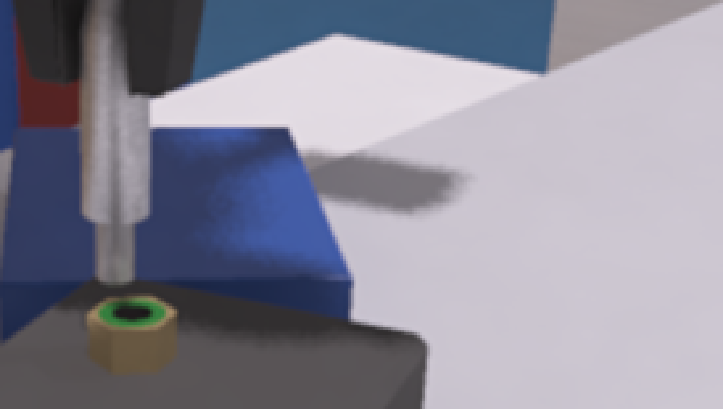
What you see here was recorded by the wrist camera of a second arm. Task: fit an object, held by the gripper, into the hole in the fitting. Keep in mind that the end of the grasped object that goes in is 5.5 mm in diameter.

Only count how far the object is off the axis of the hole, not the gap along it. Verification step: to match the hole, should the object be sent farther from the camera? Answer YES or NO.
NO
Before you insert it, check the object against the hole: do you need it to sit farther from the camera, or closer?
Closer
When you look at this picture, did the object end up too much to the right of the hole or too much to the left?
left
